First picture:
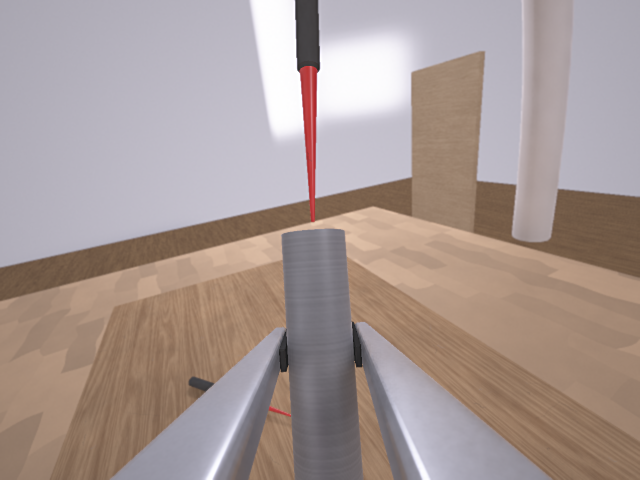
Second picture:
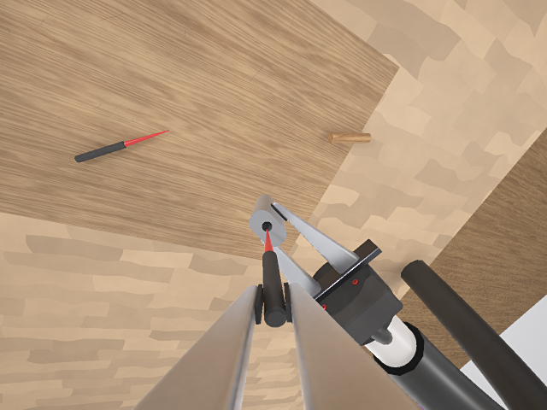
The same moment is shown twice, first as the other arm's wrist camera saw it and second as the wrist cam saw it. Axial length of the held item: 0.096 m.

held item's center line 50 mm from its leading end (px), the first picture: x=308, y=59
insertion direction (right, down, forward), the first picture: [0.07, 0.99, -0.09]
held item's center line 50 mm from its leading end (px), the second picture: x=269, y=259
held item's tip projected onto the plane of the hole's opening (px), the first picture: x=313, y=235
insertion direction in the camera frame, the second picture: [0.00, -0.19, 0.98]
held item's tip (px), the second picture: x=267, y=230
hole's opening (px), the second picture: x=267, y=226
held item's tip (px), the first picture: x=312, y=222

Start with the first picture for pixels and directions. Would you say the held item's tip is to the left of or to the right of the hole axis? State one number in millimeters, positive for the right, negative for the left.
-1
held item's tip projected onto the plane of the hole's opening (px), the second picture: x=267, y=228
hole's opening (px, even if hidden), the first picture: x=316, y=236

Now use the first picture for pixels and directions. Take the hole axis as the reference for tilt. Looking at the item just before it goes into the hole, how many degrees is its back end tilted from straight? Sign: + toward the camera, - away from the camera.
+2°
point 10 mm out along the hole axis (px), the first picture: x=314, y=203

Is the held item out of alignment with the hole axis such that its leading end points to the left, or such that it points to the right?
left

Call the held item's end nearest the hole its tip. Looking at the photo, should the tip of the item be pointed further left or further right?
It should be pointed further right.
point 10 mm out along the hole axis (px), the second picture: x=266, y=230
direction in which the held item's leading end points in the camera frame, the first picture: [0.03, 1.00, -0.06]
